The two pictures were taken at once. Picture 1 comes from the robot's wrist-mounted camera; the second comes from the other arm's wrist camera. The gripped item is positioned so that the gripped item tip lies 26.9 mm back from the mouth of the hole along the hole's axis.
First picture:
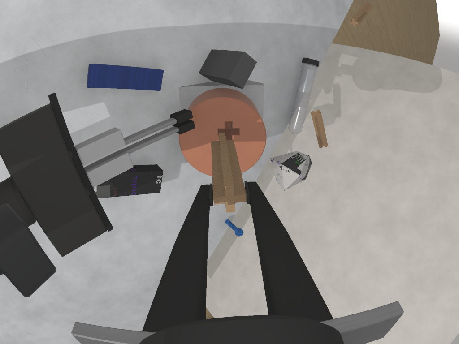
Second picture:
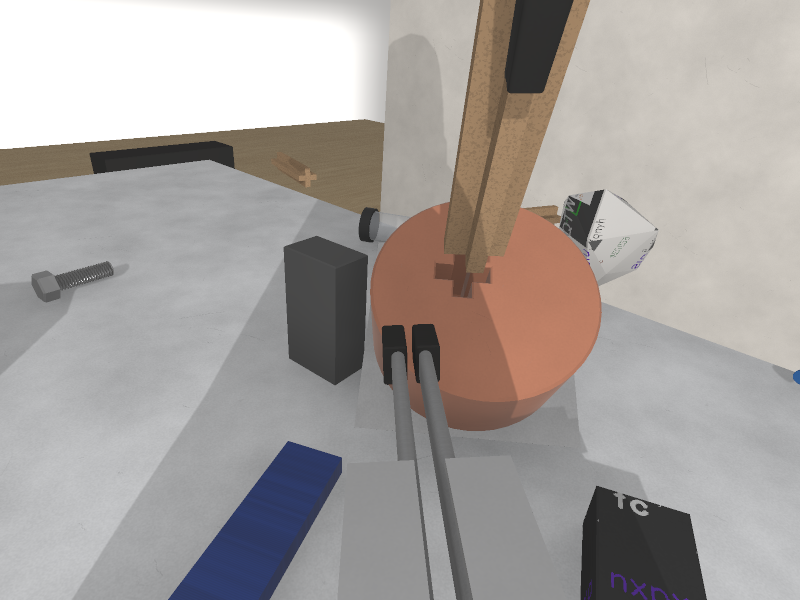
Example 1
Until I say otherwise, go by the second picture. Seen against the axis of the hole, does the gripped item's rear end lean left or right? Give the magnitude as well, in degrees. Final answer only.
1 degree left

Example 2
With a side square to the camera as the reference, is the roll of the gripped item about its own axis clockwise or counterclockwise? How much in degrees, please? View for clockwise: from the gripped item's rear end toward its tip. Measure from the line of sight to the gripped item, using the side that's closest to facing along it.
13 degrees counterclockwise

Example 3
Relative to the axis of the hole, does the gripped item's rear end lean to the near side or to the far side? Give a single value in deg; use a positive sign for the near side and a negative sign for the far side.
-2

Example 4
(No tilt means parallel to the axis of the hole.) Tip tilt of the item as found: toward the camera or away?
As found, the tip is tilted 2° toward the camera.

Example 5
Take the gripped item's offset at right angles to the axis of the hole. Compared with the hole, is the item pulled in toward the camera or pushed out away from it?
Pulled in

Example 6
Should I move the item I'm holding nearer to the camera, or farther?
I should move it farther.
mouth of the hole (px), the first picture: [228, 132]
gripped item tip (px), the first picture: [222, 143]
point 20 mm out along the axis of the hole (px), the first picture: [229, 140]
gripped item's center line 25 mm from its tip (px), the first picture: [224, 155]
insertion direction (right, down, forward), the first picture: [-0.04, -0.52, 0.86]
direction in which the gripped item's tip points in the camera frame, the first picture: [-0.08, -0.50, 0.86]
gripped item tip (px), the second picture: [473, 248]
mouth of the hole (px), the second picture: [463, 272]
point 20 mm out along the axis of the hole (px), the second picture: [470, 243]
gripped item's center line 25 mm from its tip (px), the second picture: [485, 199]
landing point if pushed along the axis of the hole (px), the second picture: [463, 286]
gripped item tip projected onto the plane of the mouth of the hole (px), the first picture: [222, 132]
